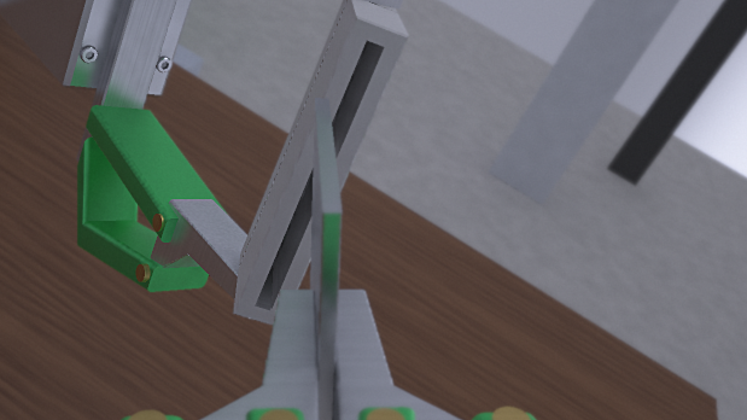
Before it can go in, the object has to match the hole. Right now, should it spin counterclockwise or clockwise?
clockwise
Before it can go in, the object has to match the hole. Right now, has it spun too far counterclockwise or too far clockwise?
counterclockwise
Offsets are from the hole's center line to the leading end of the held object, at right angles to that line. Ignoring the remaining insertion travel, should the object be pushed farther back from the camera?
No.
